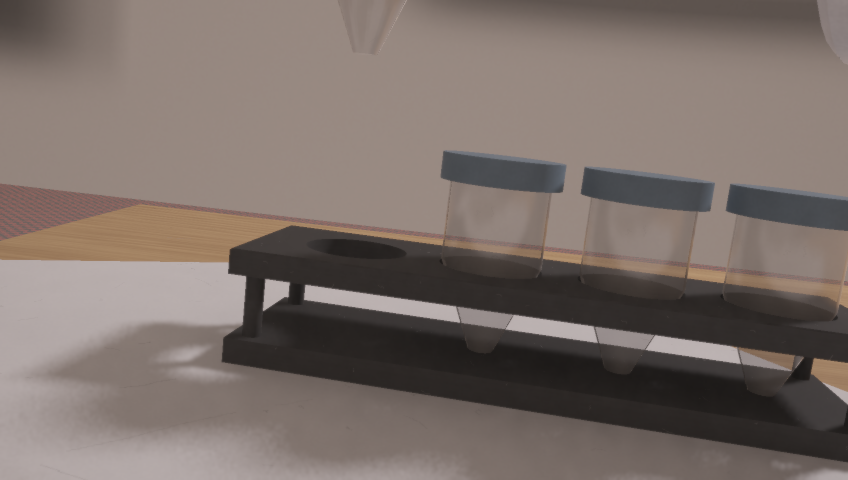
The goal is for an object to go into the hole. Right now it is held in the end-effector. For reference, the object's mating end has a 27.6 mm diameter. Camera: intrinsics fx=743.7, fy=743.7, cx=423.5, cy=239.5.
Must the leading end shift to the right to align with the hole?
Yes
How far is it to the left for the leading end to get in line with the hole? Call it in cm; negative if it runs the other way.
-0.30
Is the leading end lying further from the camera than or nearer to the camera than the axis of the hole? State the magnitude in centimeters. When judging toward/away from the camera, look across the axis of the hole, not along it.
Further, 0.97 cm
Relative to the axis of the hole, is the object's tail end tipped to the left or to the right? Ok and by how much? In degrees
0°
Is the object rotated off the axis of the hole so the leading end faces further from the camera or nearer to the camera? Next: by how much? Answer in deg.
0°
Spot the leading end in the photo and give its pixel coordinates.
x=365, y=54
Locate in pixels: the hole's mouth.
x=356, y=248
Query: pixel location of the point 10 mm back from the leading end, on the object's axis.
x=368, y=17
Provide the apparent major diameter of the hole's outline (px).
101 px
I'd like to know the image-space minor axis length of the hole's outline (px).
18 px
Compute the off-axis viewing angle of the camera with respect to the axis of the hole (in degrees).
80°
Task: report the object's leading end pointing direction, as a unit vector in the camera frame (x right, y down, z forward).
[-0.11, 0.98, 0.16]
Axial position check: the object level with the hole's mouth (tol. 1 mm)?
No
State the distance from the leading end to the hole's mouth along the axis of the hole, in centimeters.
5.38 cm
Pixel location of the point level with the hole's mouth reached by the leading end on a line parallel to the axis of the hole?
x=347, y=241
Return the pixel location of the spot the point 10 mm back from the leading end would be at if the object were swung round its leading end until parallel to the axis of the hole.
x=368, y=17
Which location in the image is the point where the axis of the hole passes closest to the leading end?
x=376, y=52
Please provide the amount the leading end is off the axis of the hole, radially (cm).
1.02 cm
